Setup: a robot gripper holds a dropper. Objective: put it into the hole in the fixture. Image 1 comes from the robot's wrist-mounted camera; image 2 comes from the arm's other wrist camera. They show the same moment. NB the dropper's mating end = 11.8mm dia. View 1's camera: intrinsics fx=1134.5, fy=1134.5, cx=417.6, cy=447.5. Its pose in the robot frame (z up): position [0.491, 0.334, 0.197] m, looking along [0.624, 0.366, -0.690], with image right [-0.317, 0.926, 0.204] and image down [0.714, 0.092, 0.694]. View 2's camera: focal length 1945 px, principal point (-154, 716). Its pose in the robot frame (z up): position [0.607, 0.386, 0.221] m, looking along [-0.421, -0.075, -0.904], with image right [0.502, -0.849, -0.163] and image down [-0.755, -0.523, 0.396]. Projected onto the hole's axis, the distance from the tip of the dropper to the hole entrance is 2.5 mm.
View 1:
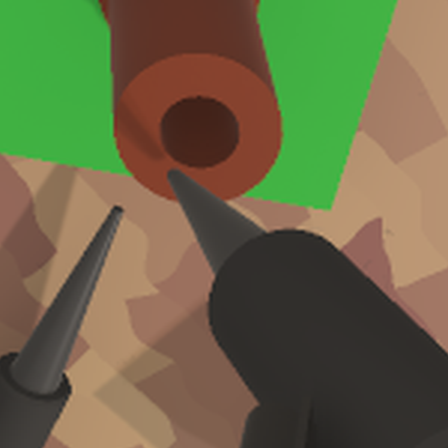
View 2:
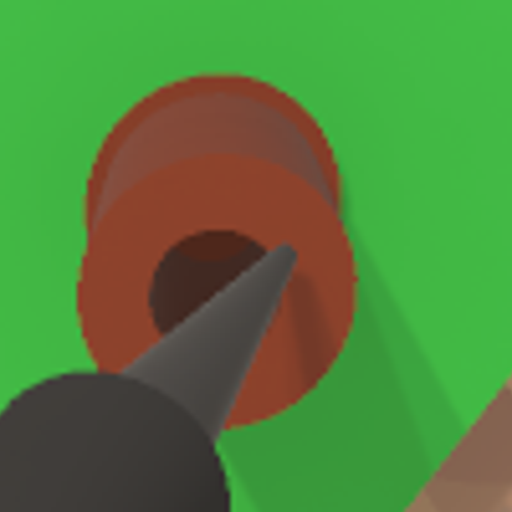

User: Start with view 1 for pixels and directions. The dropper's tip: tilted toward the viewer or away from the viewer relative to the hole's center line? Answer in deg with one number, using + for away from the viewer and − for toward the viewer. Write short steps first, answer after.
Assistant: Tip at (174, 175)
50 mm back along its center line: (276, 295)
If it were straight, that would be at (195, 384)
The difference has a component of 67.8 px toward the viewer
At about 6.26 px/mm, that's 67.8 / 6.26 = 10.8 mm
Its back end leans asin(10.8 / 50) = 12° that way, so its tip points away from the viewer
Answer: +12
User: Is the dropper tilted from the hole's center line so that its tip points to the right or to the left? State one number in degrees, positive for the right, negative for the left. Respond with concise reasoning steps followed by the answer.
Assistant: Tip at (174, 175)
50 mm back along its center line: (276, 295)
If it were straight, that would be at (195, 384)
The difference has a component of 89.9 px to the right
At about 8.11 px/mm, that's 89.9 / 8.11 = 11.1 mm
Its back end leans asin(11.1 / 50) = 13° that way, so its tip points to the left
Answer: -13
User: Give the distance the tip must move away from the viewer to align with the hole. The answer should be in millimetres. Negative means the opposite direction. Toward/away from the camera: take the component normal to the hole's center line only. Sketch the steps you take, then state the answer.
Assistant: Tip at (174, 175), hole at (199, 133)
Gap along the axis ≈ 2.5 mm
Pushed straight in, it lands at (173, 167)
Its miss has a component of 32.0 px away from the viewer
Scale that way ≈ 5.74 px/mm
Offset = 32.0 / 5.74 = 5.6 mm
Answer: -5.6
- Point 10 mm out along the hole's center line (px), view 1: (204, 166)
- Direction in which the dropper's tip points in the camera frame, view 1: [-0.42, -0.48, 0.77]
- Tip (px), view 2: (284, 256)
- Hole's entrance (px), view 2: (215, 295)
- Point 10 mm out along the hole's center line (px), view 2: (216, 318)
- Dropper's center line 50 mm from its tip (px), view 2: (113, 480)
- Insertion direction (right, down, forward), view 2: [0.16, -0.40, 0.90]
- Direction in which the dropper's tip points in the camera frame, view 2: [0.42, -0.50, 0.76]
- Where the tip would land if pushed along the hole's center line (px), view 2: (283, 251)
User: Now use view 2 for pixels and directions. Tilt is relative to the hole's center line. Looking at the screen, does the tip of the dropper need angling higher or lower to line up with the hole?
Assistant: Lower
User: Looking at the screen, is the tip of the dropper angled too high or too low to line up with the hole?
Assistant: Too high
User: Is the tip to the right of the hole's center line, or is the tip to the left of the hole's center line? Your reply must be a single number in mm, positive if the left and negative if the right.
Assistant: -5.9
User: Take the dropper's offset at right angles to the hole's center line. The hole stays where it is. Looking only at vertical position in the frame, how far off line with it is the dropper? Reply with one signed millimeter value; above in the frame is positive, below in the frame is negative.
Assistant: +4.3 mm
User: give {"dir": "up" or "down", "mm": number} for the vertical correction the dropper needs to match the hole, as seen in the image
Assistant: {"dir": "down", "mm": 4.3}
